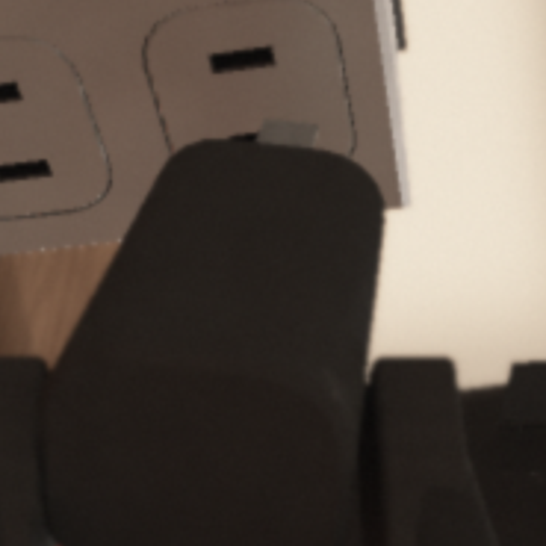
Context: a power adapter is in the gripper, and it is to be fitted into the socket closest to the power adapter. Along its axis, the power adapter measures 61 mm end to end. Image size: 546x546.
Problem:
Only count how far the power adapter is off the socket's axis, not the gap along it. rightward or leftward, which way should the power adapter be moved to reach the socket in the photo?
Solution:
leftward

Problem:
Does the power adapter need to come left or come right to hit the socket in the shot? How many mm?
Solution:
Left, 4.6 mm

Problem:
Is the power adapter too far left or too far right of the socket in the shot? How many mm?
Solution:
Right, 4.6 mm

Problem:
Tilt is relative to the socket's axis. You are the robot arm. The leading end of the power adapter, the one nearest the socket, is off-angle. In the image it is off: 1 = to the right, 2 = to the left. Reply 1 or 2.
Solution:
1

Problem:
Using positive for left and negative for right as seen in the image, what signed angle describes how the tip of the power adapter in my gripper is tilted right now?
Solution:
-7°

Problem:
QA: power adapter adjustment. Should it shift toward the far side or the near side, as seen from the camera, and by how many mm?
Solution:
Near side, 4.1 mm

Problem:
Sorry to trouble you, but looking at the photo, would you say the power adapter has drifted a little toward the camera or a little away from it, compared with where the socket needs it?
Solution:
away

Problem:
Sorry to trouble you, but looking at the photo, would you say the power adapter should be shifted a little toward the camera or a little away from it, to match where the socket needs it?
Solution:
toward

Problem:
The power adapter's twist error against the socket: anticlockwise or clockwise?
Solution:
The twist error is clockwise.

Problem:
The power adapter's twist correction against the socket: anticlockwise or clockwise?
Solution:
The twist correction is anticlockwise.

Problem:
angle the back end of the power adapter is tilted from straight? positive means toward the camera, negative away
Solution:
+18°

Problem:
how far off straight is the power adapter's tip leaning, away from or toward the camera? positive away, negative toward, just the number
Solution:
+18°

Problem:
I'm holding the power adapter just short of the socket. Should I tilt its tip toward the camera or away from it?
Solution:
Toward the camera.
